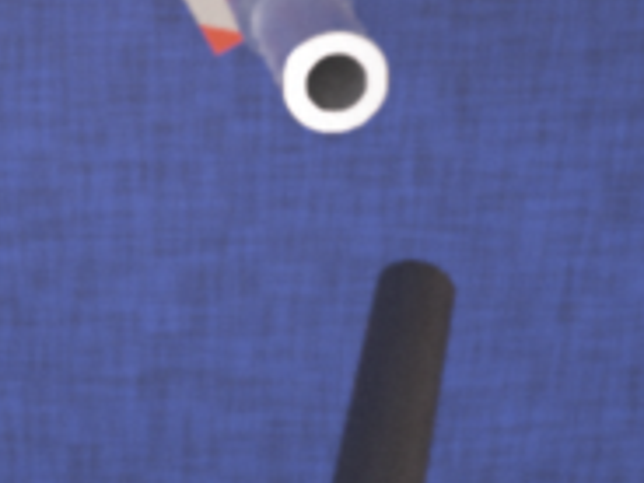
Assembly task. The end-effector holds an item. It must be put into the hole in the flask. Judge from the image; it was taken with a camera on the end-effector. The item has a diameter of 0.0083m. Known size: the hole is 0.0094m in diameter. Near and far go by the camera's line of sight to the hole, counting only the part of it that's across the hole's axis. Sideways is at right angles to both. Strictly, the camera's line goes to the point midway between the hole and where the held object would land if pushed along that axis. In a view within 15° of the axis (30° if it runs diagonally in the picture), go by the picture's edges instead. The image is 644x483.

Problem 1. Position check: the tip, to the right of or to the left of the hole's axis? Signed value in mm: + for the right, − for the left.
-3.5
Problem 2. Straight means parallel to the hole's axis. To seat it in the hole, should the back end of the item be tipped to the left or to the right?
right
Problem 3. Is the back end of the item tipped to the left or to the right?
left
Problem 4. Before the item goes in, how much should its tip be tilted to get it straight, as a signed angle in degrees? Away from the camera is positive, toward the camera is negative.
+5°
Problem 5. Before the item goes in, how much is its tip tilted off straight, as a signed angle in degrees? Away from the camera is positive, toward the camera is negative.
-5°
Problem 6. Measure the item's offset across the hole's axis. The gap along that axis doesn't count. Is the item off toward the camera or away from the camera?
away from the camera
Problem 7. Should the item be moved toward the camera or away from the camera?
toward the camera
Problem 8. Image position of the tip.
(415, 289)
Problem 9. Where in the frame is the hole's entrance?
(335, 83)
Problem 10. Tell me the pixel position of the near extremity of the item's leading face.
(398, 260)
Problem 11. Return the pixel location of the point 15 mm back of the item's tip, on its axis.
(396, 391)
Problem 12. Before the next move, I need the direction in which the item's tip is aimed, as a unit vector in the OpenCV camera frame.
[0.31, -0.60, 0.74]
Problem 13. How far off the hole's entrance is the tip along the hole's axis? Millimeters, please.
57.7 mm
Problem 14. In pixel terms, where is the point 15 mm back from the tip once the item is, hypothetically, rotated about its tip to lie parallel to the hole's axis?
(453, 360)
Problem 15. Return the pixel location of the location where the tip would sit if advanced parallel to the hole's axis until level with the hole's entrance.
(317, 103)
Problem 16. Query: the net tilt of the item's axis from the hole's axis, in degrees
25
